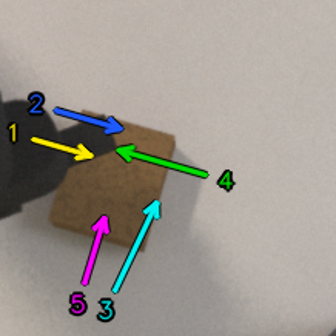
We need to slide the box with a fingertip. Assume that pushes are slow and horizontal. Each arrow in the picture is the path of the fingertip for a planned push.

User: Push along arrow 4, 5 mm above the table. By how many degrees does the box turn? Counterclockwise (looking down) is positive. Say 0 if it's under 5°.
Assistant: 39
